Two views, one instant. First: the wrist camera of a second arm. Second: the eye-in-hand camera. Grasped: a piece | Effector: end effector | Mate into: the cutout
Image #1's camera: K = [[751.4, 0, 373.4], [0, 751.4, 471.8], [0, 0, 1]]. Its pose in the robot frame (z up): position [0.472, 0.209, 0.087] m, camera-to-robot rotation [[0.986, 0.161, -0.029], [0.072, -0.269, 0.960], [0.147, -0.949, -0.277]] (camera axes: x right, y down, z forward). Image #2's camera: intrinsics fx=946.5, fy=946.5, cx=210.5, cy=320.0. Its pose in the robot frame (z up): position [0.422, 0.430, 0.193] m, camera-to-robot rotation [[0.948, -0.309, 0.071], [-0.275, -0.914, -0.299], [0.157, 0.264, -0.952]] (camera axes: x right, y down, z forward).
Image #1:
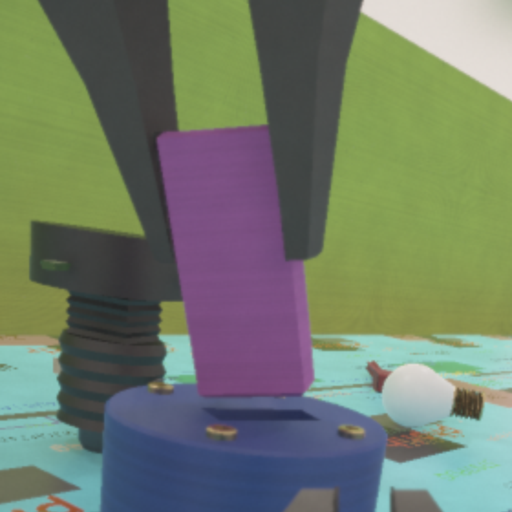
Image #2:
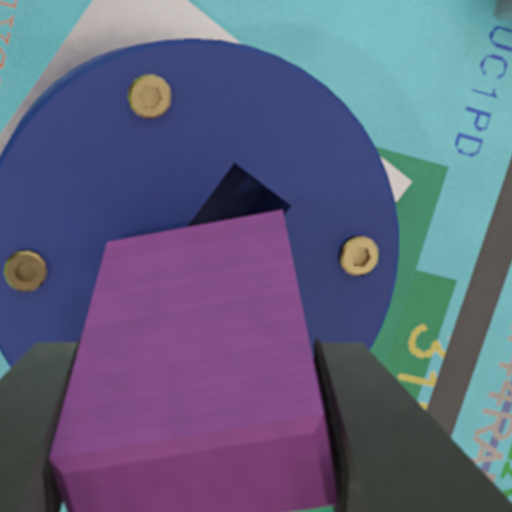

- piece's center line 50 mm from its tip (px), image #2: (197,430)

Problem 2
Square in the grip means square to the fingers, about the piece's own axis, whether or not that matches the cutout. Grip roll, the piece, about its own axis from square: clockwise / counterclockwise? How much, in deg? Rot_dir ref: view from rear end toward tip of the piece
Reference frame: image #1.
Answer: counterclockwise, 11 degrees

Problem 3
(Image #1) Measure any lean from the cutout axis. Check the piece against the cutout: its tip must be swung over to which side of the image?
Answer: Left

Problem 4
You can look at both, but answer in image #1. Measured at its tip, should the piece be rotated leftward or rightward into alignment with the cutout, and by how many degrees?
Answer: Leftward, 13°
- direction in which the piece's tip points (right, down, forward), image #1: [0.06, 0.92, 0.39]
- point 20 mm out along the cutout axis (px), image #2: (233,282)
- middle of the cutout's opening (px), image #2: (211,254)
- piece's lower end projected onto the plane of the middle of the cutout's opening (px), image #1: (256,412)
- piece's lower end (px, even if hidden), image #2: (201,256)
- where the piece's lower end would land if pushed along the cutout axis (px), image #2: (196,249)
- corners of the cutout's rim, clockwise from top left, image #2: (234,162), (291,205), (189,343), (130,303)
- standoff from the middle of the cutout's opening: 5.2 mm
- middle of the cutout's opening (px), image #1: (262,414)

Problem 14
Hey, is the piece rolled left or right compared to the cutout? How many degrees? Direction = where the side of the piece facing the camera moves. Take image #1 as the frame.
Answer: left, 41 degrees
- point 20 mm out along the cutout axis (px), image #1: (271,335)

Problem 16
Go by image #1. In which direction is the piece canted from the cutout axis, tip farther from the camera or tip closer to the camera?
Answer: farther

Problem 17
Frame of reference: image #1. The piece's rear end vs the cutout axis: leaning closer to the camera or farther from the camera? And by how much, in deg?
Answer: closer, 5 degrees

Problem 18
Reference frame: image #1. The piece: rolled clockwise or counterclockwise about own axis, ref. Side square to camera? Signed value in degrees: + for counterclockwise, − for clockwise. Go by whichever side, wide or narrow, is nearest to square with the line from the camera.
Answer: -19
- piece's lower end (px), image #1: (258,391)

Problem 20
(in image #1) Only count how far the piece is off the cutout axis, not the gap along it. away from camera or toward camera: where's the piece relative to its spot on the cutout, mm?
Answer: away from camera, 1.9 mm

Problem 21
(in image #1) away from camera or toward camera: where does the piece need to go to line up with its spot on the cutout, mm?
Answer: toward camera, 1.9 mm
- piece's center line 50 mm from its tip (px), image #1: (230,180)
